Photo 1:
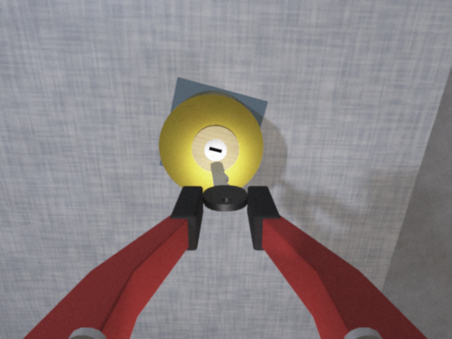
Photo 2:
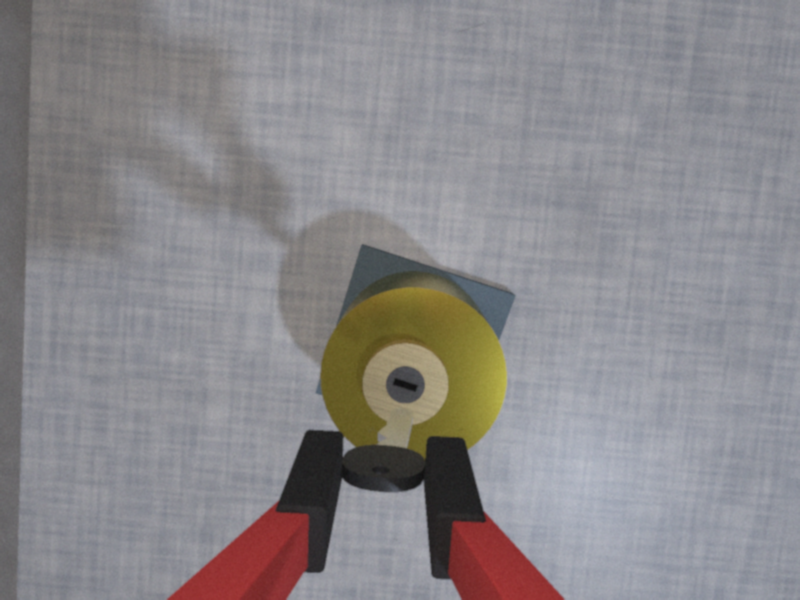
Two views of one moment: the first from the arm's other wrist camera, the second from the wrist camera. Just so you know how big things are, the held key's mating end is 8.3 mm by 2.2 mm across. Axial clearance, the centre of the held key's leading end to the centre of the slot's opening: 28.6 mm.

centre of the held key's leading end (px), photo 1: (217,163)
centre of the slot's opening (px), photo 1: (215,149)
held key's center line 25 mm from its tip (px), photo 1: (221,181)
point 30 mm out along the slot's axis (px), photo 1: (215,162)
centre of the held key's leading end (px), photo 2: (400,412)
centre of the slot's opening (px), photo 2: (405,384)
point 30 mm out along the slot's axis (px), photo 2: (403,416)
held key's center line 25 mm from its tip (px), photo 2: (391,440)
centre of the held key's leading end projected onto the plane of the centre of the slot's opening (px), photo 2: (402,382)
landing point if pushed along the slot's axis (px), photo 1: (217,151)
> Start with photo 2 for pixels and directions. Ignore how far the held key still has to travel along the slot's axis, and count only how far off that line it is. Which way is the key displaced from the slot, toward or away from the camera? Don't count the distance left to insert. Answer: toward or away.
toward
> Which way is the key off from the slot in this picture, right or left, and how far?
Left, 1.0 mm
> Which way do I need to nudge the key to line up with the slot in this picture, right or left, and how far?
Right, 1.0 mm
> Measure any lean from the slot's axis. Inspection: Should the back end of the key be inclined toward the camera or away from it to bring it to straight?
The back end should be inclined 4° away from the camera.
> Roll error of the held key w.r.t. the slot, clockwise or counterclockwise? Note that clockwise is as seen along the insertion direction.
counterclockwise
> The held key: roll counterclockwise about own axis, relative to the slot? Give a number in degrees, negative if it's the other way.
+15
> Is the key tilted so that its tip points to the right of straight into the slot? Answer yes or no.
yes
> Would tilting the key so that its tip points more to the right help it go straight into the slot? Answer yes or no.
no
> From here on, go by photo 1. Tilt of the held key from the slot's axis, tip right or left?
left
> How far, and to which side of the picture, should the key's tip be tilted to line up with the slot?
4° to the right
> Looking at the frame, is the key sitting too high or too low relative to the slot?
Too low
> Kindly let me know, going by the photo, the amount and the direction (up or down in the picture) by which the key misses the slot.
Down, 0.9 mm
